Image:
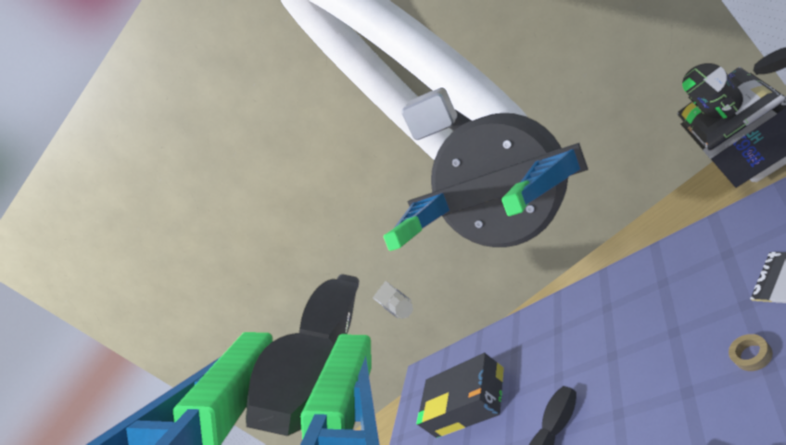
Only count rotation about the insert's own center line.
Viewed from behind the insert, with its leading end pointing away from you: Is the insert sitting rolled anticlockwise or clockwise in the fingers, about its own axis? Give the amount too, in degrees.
10.8 degrees clockwise
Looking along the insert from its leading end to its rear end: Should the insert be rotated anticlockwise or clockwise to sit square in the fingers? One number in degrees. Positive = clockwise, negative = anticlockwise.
10.8
